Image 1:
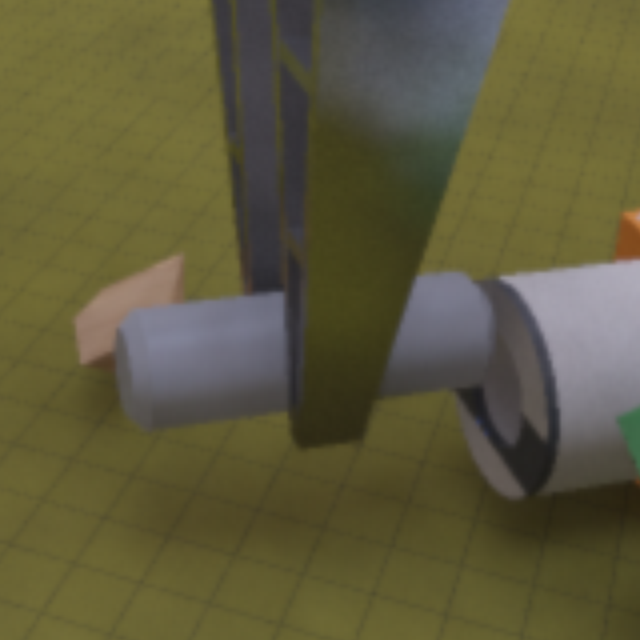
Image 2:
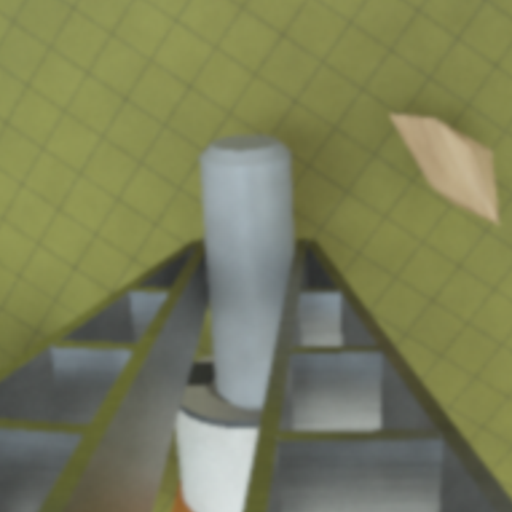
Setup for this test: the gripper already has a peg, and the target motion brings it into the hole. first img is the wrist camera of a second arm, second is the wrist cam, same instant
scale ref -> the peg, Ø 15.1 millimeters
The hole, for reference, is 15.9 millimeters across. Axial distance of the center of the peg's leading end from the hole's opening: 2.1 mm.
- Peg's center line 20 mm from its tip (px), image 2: (252, 294)
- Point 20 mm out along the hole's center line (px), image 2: (241, 287)
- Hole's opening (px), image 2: (246, 382)
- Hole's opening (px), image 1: (495, 387)
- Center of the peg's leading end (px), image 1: (477, 326)
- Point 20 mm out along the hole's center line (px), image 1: (352, 407)
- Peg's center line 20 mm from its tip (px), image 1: (333, 345)
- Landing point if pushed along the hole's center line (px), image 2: (259, 403)
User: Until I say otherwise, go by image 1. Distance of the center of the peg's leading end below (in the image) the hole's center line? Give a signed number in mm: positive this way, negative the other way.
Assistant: -8.2
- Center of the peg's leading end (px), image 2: (258, 393)
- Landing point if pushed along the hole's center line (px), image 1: (492, 324)
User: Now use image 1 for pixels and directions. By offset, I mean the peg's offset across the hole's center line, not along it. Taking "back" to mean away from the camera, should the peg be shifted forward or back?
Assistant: back
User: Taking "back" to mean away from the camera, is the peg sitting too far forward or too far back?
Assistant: too far forward
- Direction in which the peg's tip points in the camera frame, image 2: [0.01, 0.97, 0.24]
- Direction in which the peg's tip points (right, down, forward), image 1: [0.97, -0.09, 0.24]
